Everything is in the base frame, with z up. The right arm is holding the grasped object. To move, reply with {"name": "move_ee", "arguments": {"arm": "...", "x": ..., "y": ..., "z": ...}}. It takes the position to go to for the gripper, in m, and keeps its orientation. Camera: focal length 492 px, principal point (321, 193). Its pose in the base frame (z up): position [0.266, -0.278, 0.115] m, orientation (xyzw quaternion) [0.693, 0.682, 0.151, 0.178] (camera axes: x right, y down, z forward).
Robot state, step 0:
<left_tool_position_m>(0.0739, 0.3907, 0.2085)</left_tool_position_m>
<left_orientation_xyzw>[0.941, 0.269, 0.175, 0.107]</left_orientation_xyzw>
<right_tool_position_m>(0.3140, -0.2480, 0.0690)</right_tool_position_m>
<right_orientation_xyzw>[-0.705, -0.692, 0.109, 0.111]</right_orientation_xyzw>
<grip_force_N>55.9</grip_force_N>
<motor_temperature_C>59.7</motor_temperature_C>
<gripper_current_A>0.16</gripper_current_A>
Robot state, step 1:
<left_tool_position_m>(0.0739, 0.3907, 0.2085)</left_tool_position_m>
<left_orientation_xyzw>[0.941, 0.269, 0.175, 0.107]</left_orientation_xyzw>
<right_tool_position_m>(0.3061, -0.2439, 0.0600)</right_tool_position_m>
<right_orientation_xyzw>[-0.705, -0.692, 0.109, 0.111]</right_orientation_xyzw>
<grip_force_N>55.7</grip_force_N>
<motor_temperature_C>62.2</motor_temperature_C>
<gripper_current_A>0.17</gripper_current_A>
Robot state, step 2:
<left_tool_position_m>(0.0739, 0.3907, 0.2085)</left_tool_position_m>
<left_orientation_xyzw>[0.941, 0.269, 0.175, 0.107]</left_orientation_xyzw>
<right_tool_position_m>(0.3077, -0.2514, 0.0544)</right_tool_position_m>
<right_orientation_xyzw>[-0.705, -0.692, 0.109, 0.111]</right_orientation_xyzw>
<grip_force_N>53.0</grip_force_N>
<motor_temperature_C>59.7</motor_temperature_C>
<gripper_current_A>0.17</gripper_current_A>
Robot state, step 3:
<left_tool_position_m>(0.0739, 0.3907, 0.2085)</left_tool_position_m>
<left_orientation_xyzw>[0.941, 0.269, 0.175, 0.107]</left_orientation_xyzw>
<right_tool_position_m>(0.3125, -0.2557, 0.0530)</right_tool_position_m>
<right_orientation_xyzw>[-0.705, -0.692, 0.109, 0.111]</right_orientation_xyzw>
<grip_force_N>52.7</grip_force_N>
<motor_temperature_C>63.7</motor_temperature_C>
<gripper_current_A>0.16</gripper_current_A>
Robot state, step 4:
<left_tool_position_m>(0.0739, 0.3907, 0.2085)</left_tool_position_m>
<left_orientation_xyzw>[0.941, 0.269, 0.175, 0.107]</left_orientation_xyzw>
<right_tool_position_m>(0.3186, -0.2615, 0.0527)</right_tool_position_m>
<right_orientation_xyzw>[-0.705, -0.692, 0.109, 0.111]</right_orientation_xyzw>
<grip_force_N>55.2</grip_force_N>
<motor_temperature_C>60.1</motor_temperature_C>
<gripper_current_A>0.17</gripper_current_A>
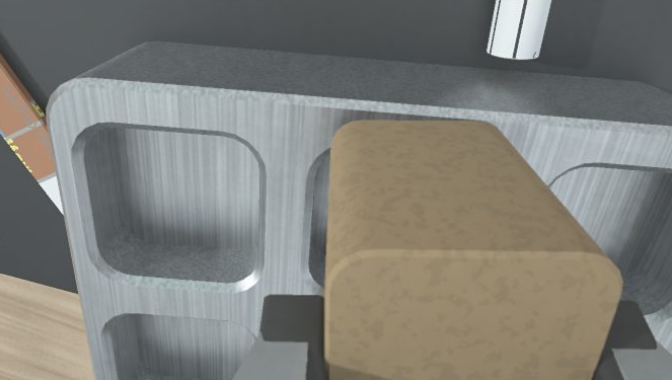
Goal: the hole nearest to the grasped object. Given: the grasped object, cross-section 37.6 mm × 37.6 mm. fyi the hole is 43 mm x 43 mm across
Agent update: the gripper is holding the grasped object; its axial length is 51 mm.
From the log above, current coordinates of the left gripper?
(0.0739, 0.3907, 0.2085)
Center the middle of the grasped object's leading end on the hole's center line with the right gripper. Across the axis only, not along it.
{"name": "move_ee", "arguments": {"arm": "right", "x": 0.3316, "y": -0.2641, "z": 0.0527}}
